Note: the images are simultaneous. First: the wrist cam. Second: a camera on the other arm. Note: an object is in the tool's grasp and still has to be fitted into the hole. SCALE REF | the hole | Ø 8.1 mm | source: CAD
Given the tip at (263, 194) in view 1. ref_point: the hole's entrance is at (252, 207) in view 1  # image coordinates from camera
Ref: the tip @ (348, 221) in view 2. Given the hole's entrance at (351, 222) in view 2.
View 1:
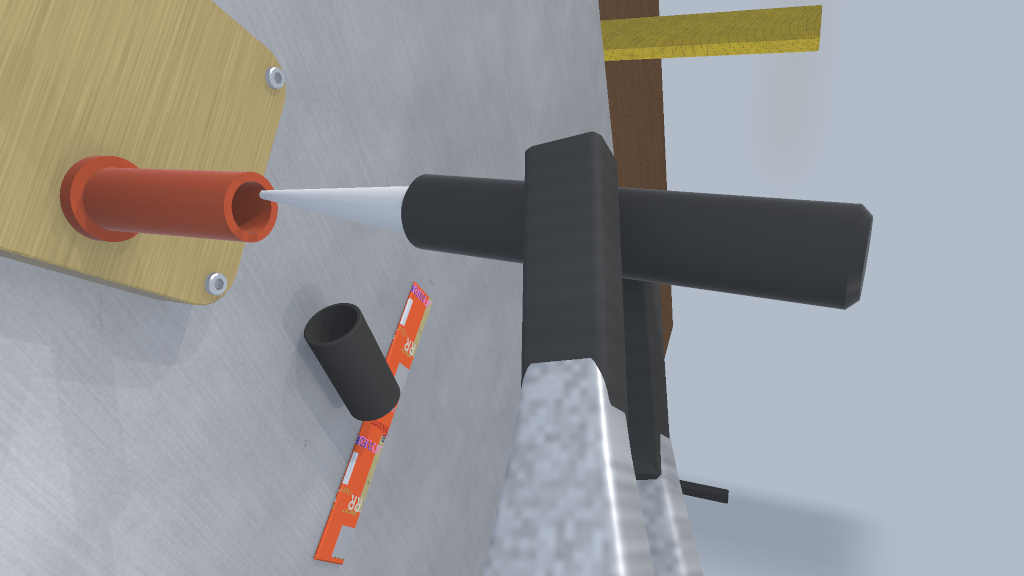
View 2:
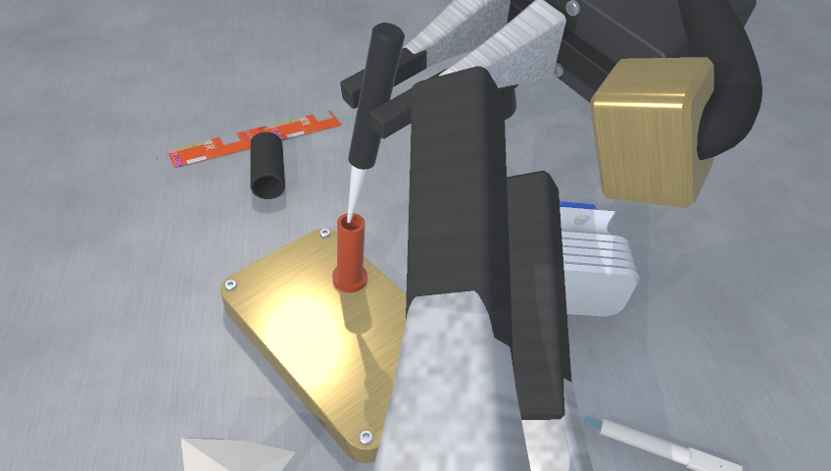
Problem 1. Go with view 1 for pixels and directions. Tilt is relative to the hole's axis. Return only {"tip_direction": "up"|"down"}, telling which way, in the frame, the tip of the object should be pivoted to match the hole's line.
{"tip_direction": "down"}
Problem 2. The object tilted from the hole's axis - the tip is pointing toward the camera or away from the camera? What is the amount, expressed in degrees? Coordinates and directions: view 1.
Away, 7°
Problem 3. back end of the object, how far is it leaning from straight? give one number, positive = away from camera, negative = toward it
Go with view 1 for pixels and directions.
-7°
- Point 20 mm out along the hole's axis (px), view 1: (358, 213)
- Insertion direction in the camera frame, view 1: [-0.92, -0.09, 0.39]
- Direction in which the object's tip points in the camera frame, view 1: [-0.86, -0.14, 0.50]
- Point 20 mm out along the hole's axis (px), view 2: (351, 184)
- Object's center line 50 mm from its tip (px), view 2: (370, 117)
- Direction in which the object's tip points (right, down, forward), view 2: [-0.22, 0.66, 0.72]
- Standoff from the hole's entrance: 2.3 mm
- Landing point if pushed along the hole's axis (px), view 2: (348, 225)
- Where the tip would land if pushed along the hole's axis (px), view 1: (251, 194)
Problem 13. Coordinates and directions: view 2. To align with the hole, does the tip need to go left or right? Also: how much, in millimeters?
Right, 0.9 mm
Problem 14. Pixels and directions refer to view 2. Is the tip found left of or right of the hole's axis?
Left
